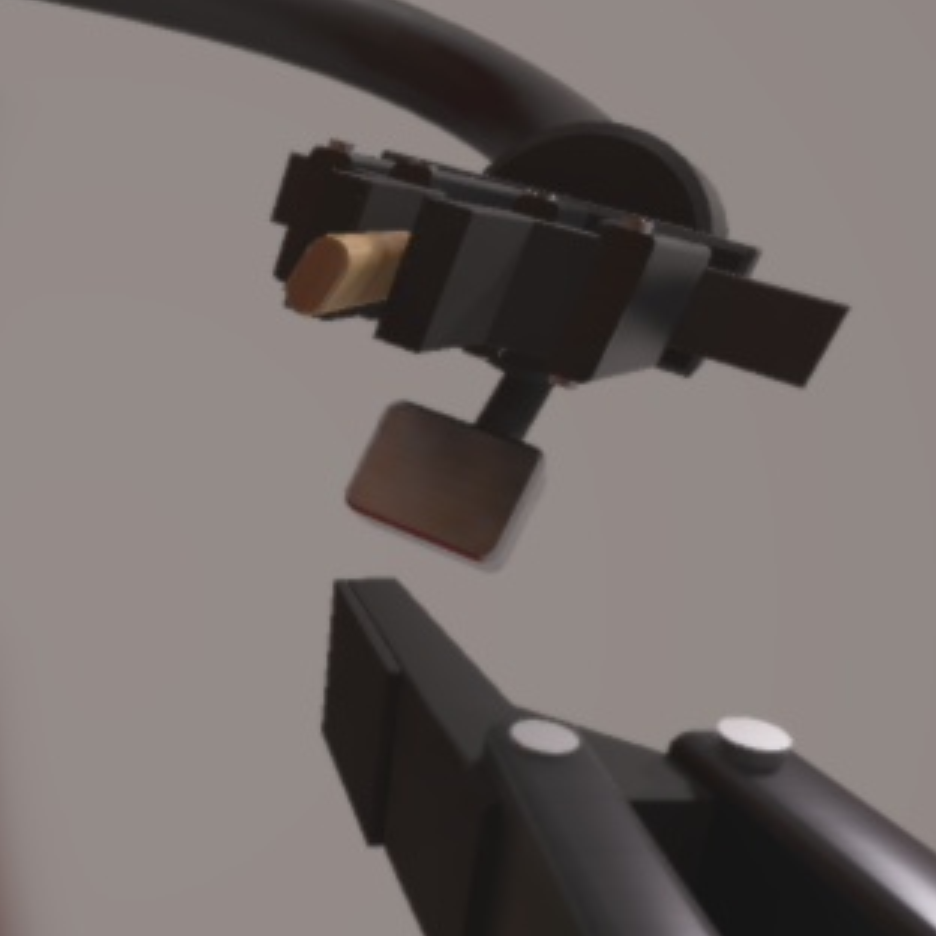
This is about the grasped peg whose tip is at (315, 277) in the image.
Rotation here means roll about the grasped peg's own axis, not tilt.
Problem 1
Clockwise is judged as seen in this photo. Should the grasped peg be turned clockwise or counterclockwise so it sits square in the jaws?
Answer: Counterclockwise
